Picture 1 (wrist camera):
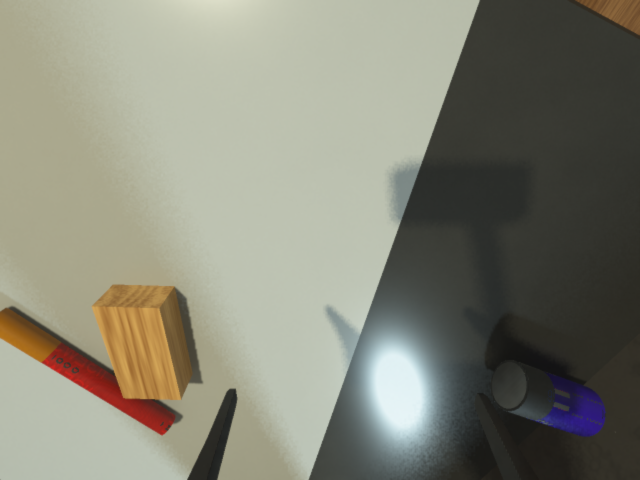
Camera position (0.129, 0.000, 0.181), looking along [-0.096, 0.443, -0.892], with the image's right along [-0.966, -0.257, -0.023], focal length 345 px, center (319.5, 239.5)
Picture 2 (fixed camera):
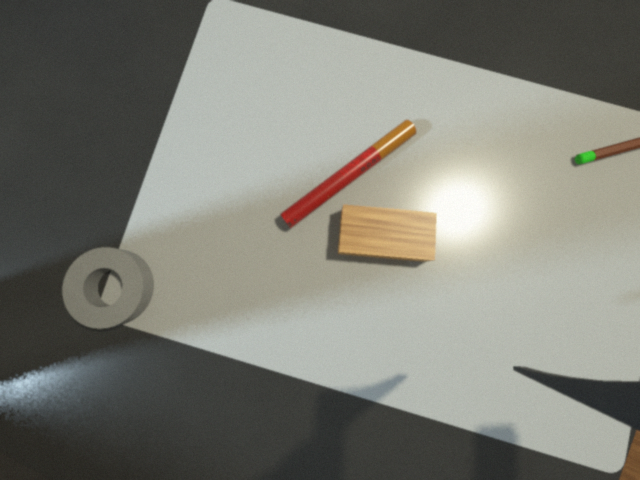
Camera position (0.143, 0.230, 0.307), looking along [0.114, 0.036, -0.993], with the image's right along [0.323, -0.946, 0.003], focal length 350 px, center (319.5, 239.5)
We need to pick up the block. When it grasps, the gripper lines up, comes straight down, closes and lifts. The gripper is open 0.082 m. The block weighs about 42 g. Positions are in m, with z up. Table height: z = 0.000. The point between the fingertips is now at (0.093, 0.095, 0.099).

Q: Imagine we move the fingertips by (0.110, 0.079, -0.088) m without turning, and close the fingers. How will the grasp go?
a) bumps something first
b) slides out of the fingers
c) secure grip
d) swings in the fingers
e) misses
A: c
